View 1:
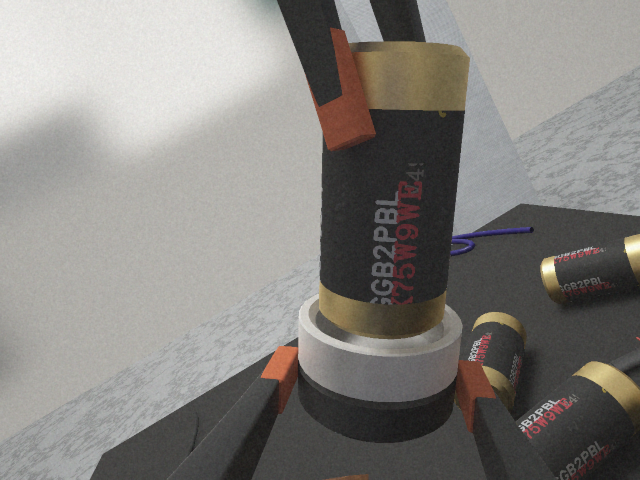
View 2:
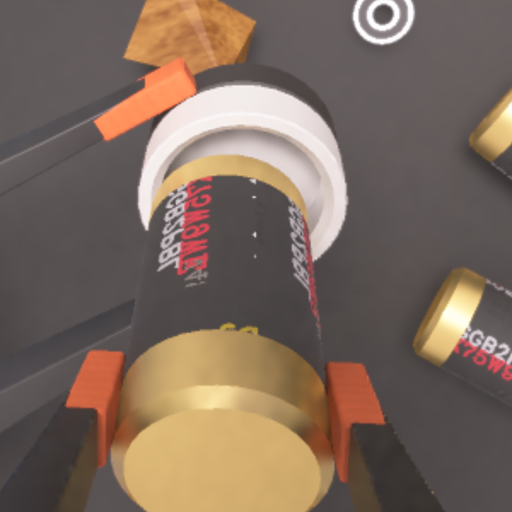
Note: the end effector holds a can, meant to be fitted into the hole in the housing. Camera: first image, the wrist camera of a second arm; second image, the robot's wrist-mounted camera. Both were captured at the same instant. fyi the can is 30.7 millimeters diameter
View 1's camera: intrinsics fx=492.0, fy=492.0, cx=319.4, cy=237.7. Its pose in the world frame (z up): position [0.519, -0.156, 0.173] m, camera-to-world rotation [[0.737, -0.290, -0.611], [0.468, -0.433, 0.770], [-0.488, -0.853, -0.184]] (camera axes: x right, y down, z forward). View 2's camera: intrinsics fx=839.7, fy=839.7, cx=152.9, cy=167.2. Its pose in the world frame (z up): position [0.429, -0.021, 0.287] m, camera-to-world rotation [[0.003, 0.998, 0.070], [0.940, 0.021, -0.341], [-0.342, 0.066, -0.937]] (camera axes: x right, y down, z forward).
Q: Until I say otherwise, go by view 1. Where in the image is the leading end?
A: (380, 313)

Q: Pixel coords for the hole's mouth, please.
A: (379, 314)

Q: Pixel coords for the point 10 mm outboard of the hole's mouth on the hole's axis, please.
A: (381, 277)

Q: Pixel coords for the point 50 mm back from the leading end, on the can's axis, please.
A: (393, 105)

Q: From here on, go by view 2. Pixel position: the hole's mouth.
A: (241, 204)

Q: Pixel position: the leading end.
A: (228, 215)

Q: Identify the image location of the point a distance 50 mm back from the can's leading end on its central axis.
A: (222, 409)

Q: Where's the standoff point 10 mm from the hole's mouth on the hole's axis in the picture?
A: (241, 234)

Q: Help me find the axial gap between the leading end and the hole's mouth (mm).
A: 1 mm

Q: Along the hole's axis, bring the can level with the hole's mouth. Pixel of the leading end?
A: (228, 211)

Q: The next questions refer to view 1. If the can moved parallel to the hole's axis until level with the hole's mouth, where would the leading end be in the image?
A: (379, 319)

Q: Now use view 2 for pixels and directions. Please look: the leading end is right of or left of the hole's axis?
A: Left

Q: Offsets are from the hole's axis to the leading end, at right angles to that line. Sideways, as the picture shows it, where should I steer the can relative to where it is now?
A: Further right

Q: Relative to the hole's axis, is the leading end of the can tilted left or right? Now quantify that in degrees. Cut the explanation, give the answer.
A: 0°

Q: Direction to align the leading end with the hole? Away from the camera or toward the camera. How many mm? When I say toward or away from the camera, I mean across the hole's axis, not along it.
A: Toward, 2 mm

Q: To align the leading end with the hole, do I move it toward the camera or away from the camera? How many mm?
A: Toward, 2 mm

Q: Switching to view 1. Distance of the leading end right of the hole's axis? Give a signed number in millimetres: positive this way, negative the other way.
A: 0
